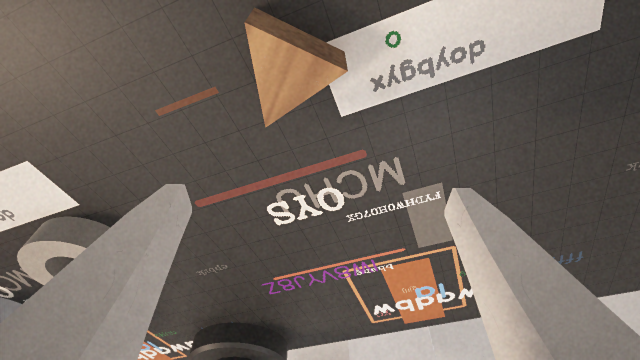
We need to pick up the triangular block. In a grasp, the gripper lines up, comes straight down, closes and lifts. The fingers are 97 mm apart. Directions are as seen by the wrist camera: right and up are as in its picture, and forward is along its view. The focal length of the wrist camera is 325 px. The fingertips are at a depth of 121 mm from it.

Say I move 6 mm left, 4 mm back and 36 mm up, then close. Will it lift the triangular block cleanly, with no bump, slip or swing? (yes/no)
no

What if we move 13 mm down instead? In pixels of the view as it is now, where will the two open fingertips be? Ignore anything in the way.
[188, 231] and [448, 234]
